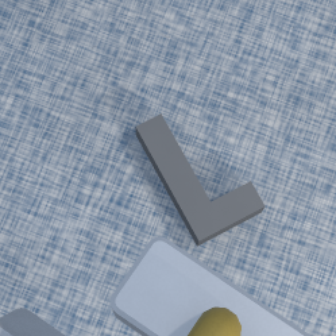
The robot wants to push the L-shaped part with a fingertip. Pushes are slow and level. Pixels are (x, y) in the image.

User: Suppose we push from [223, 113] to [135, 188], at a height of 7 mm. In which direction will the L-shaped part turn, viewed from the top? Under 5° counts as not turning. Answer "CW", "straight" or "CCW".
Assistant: CCW
